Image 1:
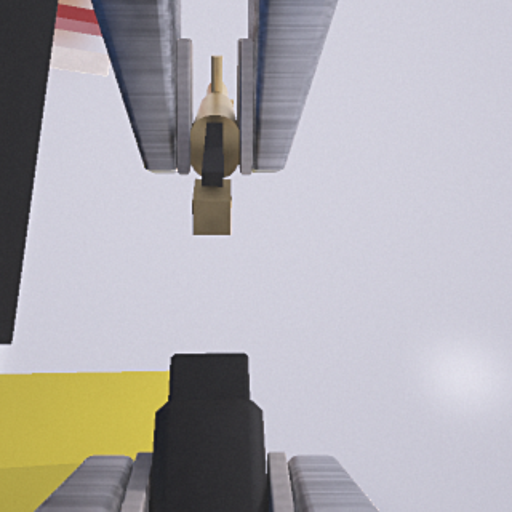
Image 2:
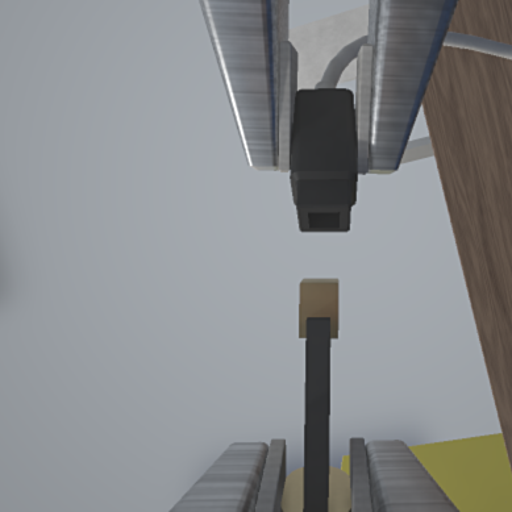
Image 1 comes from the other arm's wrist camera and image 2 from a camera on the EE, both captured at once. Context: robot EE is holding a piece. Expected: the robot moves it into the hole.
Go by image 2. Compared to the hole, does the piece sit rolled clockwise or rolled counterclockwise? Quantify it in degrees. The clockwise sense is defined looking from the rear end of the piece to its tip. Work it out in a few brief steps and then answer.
Across its tip, its midline runs from (301, 280) to (338, 280)
Matched to the hole, that would run from (301, 280) to (338, 280)
So it's rolled about 0°
Answer: 0°
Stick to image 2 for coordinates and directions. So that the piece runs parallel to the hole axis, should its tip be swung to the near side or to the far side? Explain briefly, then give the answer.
If it were straight, the piece would be seen about 67° from end-on
It's seen about 96° from end-on
Its rear end leans 96 - 67 = 29° to the far side, so its tip points to the near side
Answer: far side
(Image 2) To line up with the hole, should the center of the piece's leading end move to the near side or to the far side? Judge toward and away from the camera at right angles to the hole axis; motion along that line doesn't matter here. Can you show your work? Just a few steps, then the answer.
Image 2: tip at (319, 280), hole at (324, 220)
Image 1: tip at (211, 218), hole at (209, 366)
Let g be the gap along the axis, d the offset away from image 2's camera, and s the offset to the right in image 2
s ≈ -0.6 mm
In image 2 it looks 9.1 mm out along the axis: 0.86 g + 0.5 d = 9.1
In image 1 it looks 19.5 mm out along the axis: 0.95 g - 0.32 d - 0.01 s = 19.5
Solving: g = 16.9 mm, d = -10.8 mm
Answer: far side
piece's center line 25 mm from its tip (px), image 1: (214, 156)
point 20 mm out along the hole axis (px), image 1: (210, 239)
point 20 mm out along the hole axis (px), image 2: (323, 323)
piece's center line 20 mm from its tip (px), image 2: (318, 418)
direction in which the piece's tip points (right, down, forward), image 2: [0.01, -0.99, 0.11]
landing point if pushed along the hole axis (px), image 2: (321, 188)
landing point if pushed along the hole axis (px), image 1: (211, 334)
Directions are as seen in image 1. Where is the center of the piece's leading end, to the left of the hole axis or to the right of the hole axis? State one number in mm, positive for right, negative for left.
0.3
